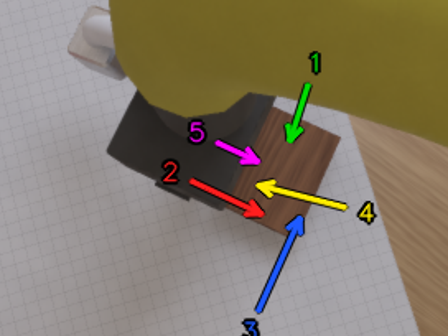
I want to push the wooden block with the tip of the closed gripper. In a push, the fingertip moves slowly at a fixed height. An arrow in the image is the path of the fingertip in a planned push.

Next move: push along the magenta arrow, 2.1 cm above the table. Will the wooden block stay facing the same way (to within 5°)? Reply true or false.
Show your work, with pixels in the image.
The push goes from [217, 142] to [257, 161].
In the image, it goes mostly right.
The center of mass is at [279, 172].
The push's line passes through the center of mass.
Pushing right, through the center of mass, slides it with almost no turn.
Answer: true
